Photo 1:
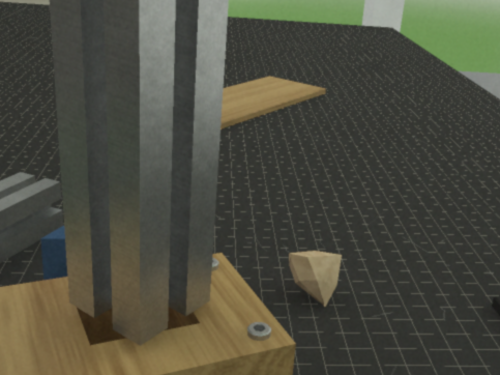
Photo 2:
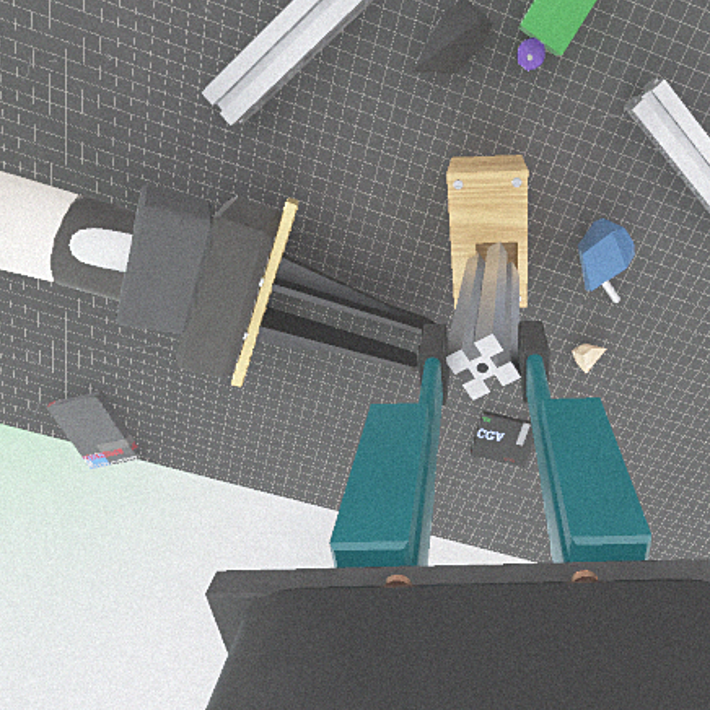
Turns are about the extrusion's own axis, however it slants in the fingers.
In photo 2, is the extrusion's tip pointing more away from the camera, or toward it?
away

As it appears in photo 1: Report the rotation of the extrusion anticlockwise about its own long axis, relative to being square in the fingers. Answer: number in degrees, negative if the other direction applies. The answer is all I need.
29

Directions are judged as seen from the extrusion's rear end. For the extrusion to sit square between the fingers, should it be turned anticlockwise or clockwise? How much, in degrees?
29 degrees clockwise

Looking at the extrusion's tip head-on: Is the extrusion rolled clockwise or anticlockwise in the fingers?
clockwise
